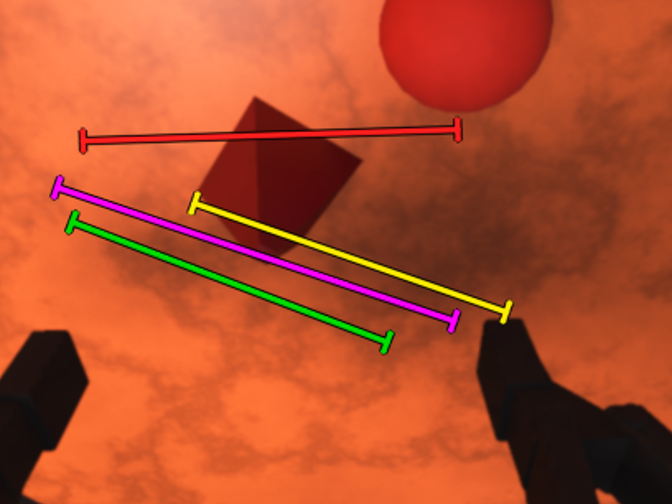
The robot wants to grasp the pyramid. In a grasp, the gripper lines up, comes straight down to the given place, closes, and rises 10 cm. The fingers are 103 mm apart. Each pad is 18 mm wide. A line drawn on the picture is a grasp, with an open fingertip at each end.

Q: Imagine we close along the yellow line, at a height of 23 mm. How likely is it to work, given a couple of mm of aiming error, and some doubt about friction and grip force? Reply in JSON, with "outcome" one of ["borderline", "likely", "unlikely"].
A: {"outcome": "likely"}
